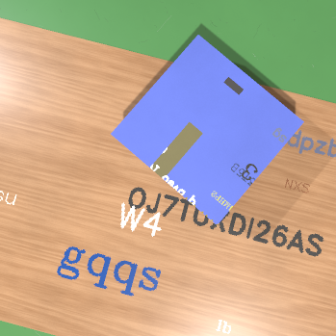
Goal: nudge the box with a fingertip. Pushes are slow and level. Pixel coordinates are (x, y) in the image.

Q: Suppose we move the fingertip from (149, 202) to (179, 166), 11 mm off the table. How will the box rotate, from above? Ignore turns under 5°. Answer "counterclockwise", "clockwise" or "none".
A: none
